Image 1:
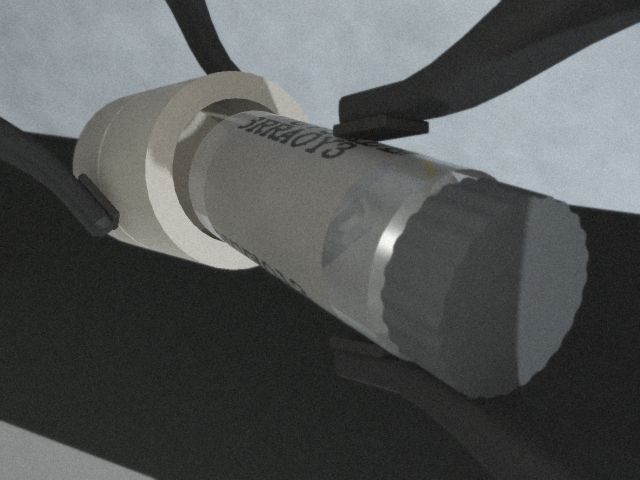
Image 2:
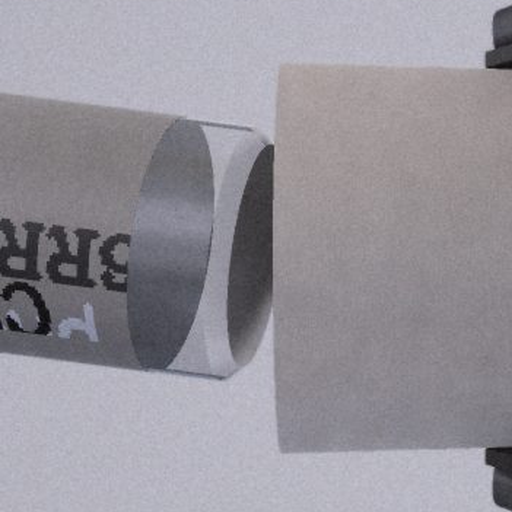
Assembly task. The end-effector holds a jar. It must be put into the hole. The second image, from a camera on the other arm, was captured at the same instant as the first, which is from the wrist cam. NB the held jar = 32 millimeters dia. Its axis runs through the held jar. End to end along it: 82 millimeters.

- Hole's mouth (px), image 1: [240, 171]
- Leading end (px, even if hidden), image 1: [248, 177]
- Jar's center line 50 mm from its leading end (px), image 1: [377, 236]
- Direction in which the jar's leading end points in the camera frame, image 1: [-0.55, -0.29, 0.79]
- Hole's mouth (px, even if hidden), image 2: [282, 258]
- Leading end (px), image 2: [259, 255]
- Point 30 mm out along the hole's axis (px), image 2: [28, 258]
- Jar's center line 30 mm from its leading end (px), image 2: [22, 225]
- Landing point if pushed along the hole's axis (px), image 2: [283, 255]
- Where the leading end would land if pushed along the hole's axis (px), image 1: [242, 176]
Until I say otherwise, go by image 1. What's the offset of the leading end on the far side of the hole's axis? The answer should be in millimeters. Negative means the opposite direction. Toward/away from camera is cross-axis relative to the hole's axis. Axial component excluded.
0.5
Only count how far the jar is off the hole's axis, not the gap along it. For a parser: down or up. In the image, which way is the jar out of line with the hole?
down
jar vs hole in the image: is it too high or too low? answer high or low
low
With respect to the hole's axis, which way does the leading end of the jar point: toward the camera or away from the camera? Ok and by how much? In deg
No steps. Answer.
Away, 1°
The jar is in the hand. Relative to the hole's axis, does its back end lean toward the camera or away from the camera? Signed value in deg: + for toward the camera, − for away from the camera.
1
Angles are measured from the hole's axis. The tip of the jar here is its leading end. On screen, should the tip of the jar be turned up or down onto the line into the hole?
down
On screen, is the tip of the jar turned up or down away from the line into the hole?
up
